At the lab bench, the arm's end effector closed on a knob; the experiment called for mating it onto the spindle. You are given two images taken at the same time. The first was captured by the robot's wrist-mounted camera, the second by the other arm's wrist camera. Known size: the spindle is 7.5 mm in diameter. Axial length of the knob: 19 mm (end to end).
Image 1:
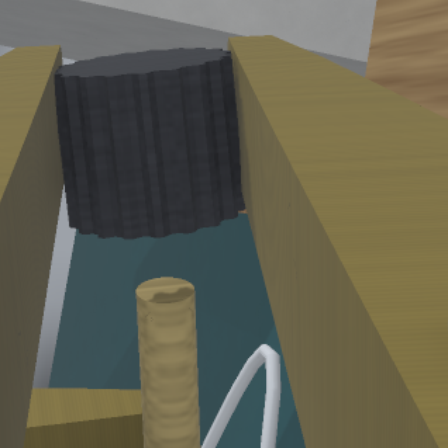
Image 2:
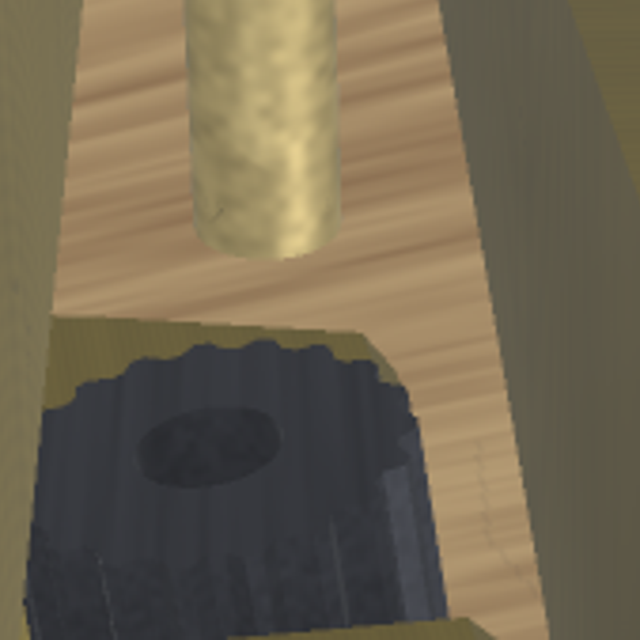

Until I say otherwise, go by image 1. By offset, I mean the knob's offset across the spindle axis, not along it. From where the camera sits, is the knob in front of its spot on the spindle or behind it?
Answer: in front

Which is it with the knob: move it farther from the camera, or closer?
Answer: Move it farther from the camera, 3.6 mm.

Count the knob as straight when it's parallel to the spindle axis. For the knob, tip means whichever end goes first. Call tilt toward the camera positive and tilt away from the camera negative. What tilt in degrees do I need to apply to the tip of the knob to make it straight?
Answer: -6°

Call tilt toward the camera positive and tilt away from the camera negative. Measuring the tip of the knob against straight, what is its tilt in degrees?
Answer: +6°

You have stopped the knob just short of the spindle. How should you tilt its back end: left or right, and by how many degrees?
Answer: Right, 3°
